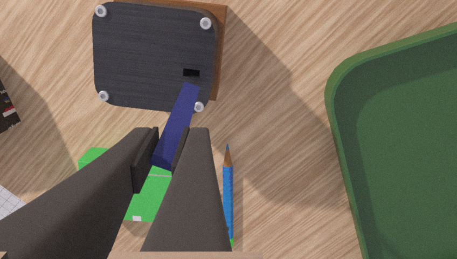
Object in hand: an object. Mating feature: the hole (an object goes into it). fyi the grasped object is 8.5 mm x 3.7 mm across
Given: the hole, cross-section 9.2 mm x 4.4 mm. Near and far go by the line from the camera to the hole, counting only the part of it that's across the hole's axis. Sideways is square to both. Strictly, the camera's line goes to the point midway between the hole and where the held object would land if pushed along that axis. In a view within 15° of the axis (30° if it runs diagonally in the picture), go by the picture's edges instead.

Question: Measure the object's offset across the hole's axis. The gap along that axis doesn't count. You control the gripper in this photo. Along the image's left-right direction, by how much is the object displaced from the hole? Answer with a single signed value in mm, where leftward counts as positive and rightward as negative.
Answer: -4 mm
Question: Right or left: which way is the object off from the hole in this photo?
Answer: It's off to the right.
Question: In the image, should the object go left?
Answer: Yes
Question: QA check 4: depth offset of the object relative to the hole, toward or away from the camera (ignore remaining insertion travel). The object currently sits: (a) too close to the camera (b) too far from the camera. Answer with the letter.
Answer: b
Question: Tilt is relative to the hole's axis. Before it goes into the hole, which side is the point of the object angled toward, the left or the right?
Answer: It's angled toward the left.
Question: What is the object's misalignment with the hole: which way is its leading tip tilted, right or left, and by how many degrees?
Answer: Left, 3 degrees
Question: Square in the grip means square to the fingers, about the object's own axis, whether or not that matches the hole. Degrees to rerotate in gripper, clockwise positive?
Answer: -22°
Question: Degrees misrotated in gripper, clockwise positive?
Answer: +22°
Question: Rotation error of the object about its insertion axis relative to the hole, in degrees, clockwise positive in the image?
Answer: +16
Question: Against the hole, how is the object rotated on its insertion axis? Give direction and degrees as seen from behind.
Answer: Clockwise 16°
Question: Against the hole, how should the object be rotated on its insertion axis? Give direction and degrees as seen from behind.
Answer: Anticlockwise 16°
